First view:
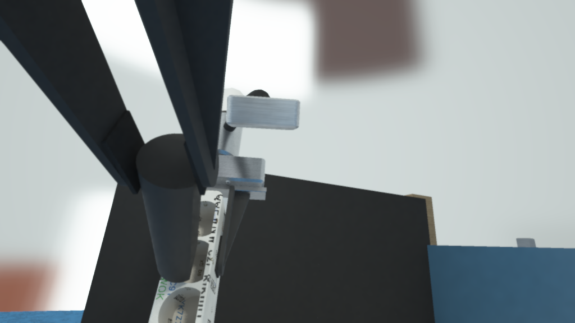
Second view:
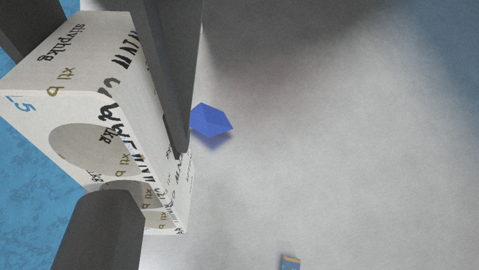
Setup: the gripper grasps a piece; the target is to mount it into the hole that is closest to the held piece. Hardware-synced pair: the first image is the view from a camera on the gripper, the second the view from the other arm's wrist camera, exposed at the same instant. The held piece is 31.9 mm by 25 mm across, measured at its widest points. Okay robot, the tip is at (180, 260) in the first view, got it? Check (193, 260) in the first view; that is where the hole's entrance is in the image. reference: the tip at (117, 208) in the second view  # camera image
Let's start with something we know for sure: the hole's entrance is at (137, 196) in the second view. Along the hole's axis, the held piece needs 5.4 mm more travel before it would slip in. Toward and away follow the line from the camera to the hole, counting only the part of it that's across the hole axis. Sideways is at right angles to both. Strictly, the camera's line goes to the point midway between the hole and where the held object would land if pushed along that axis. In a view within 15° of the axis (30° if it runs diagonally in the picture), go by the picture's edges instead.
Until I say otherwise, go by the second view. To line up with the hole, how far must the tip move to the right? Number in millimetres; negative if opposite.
6.6
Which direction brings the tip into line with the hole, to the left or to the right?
Right
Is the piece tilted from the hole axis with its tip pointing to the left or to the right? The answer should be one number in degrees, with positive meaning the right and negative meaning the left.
-5
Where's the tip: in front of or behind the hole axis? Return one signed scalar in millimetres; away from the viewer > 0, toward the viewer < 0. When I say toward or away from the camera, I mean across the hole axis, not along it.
5.0
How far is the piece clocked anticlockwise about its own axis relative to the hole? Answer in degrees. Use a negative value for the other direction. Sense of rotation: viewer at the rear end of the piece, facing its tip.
0
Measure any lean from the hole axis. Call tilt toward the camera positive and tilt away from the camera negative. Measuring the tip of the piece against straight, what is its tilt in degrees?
-10°
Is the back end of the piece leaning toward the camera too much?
Yes
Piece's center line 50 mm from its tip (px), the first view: (180, 228)
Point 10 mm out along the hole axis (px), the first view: (191, 256)
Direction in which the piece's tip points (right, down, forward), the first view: [-0.28, 0.65, 0.71]
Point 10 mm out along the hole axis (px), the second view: (130, 217)
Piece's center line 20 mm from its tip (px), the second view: (105, 255)
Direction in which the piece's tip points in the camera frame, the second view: [-0.17, -0.68, 0.71]
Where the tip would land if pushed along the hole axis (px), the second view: (121, 197)
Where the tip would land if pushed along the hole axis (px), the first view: (182, 262)
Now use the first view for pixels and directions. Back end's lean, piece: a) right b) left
a
